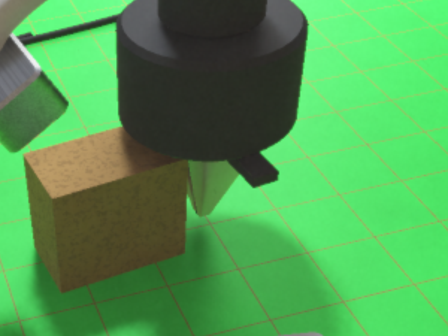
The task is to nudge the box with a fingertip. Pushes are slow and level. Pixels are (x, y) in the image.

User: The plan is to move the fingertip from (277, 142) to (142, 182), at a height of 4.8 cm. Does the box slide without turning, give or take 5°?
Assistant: No.
